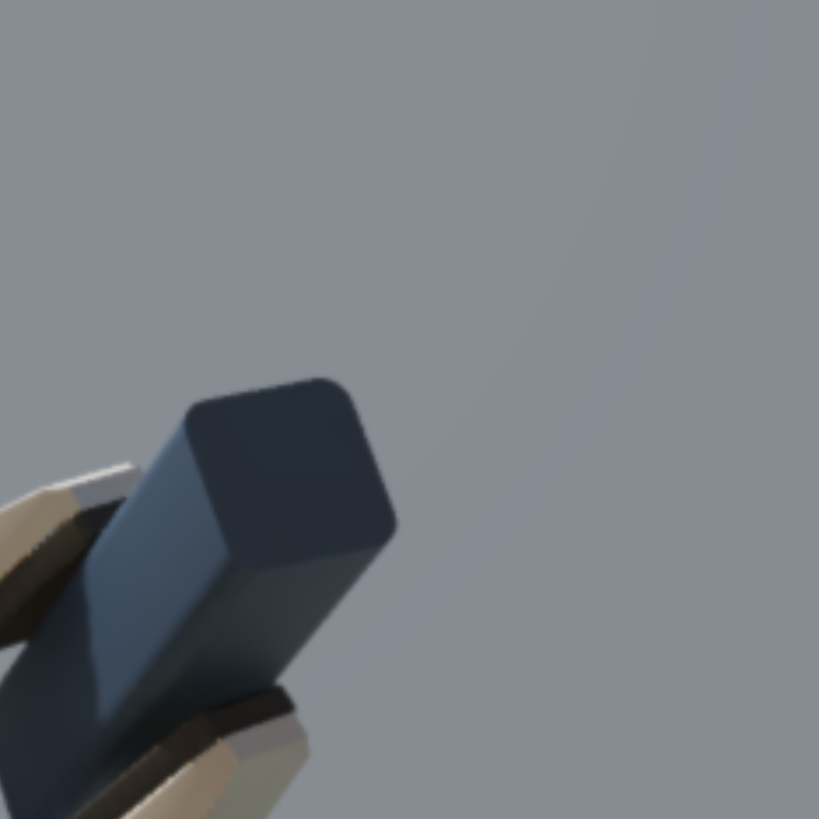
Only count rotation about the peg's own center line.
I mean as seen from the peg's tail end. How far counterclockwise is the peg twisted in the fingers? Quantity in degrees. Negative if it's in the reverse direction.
+14

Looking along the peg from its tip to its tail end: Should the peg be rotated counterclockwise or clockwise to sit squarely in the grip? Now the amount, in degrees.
Counterclockwise, 14 degrees

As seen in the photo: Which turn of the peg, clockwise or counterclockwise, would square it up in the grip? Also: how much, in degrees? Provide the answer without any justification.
Counterclockwise, 14 degrees

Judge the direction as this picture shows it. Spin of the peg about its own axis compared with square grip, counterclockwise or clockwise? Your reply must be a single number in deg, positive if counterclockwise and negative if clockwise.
-14

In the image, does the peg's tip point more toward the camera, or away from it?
Toward
